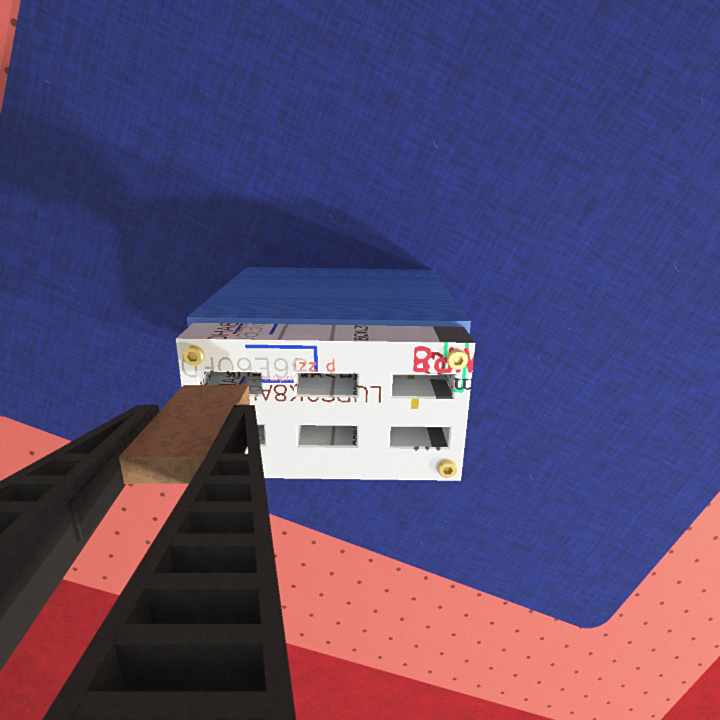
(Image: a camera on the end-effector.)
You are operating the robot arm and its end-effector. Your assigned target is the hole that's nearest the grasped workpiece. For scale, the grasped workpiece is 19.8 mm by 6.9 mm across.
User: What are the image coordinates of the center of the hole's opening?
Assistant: [230, 383]

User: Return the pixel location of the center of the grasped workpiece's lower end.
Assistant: [217, 395]

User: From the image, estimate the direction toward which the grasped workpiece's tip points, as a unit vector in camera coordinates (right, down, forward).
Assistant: [-0.01, -0.32, 0.95]

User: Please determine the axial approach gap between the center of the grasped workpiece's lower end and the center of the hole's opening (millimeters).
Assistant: 15.3 mm

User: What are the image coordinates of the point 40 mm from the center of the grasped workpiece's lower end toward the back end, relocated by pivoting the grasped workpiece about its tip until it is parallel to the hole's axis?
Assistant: [170, 468]

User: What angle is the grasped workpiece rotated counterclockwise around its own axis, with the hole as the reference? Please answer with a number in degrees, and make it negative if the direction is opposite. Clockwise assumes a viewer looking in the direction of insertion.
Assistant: 0.9

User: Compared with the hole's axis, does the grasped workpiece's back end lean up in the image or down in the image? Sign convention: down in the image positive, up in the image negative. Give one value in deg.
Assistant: -2.0

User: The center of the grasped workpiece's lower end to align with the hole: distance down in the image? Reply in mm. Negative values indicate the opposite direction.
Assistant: 2.8

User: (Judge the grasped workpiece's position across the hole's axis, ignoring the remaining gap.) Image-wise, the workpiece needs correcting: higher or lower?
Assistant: Lower
